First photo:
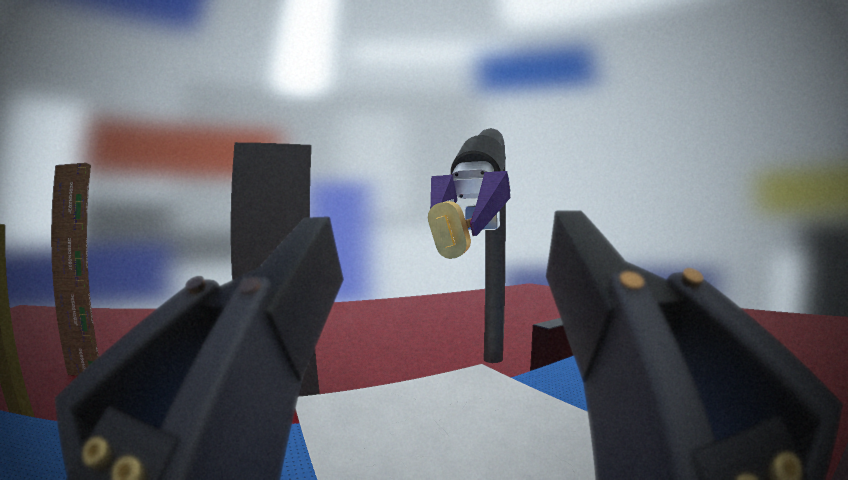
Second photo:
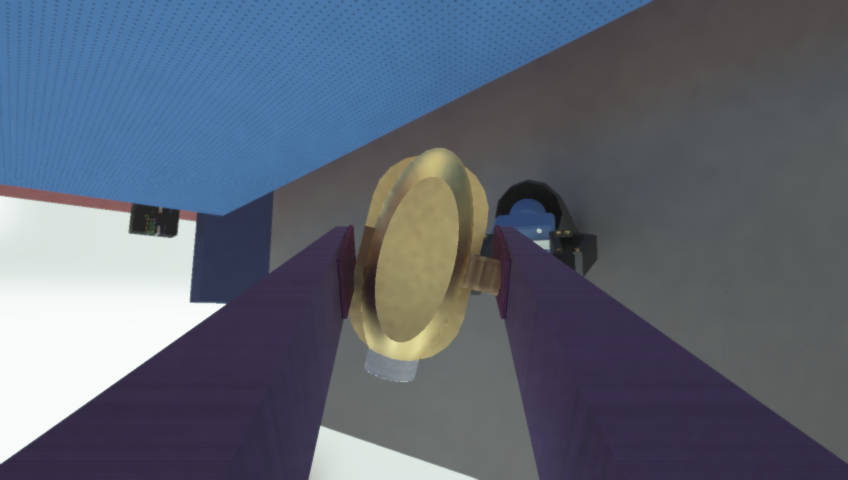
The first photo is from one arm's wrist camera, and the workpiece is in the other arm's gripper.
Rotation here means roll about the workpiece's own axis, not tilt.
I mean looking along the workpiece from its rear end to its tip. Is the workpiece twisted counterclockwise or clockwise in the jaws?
clockwise
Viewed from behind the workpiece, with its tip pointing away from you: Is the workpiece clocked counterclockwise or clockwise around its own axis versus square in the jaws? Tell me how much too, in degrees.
clockwise, 14 degrees
